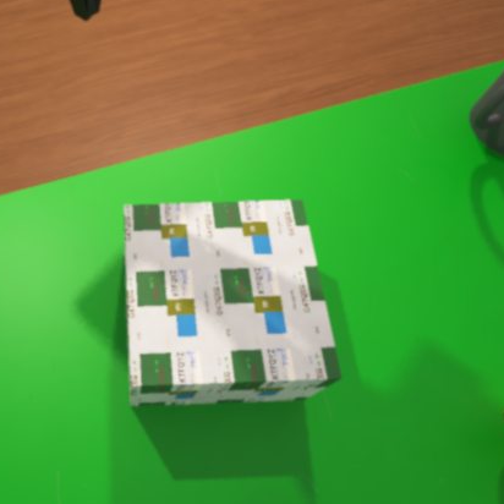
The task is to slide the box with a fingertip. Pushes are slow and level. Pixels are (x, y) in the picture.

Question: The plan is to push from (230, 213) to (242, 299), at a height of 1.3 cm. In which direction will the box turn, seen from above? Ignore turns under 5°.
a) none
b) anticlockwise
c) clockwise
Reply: c
